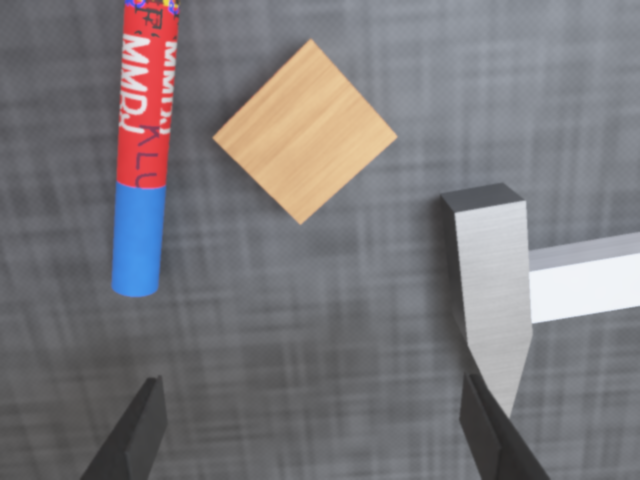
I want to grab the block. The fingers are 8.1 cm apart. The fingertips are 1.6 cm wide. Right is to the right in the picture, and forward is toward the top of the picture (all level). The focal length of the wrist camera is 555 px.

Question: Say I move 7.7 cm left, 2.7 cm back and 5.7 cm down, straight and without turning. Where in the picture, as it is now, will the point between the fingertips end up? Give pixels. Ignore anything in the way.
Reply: (112, 366)

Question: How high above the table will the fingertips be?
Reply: 0.9 cm

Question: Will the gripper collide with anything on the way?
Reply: No.

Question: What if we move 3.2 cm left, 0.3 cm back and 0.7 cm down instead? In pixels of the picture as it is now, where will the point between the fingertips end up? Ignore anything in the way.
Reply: (200, 393)

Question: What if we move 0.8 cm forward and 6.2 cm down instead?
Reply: (312, 277)

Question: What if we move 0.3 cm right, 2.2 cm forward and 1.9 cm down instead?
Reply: (323, 295)
